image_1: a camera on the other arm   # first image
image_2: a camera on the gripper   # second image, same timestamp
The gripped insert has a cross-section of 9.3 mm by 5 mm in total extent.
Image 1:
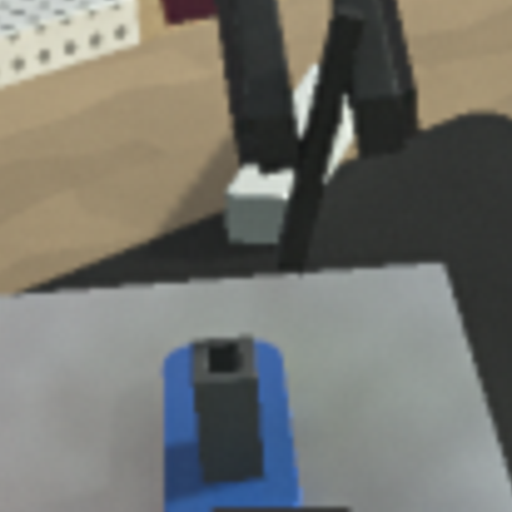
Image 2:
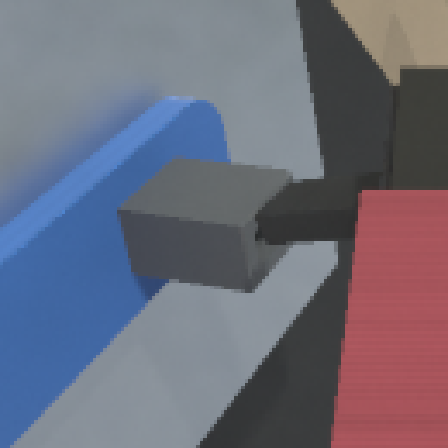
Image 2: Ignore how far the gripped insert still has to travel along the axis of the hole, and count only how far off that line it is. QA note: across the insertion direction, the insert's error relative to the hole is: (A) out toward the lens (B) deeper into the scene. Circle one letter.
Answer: A

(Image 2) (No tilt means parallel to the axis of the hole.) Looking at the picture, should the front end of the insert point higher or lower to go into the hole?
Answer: higher

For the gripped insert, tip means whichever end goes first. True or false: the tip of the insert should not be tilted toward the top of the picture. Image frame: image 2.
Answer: False

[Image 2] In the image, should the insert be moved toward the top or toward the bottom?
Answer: Bottom

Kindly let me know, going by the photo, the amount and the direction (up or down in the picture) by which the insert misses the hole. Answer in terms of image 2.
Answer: Up, 2.8 mm

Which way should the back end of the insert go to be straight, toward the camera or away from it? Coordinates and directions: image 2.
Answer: Away from the camera, by 15.4°.
